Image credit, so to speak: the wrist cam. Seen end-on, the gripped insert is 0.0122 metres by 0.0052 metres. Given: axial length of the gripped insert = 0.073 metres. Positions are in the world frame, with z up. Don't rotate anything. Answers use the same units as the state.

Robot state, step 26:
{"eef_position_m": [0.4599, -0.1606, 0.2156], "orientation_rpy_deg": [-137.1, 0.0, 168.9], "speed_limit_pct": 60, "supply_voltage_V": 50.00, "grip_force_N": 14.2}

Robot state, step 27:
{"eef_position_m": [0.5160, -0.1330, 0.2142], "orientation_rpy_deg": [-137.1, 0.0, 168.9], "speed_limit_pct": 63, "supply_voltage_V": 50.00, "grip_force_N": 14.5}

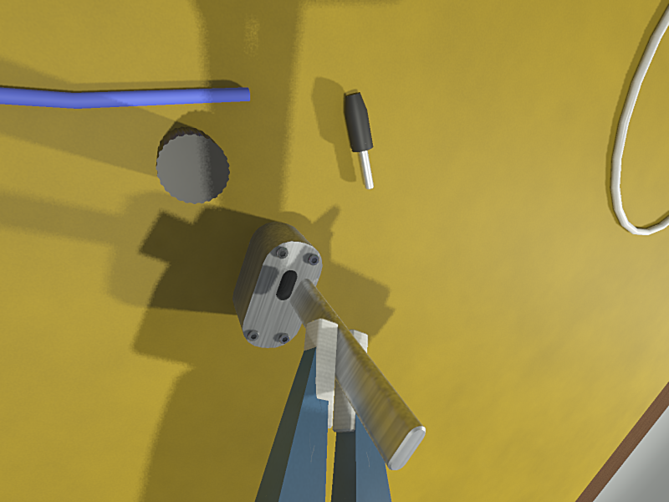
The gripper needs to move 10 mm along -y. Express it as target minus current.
[0.0000, -0.0100, 0.0000]
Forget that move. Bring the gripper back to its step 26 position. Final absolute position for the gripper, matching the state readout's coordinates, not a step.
[0.4599, -0.1606, 0.2156]
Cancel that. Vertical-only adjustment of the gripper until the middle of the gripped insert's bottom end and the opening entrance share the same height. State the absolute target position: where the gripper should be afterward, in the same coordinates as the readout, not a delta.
[0.5160, -0.1330, 0.2085]
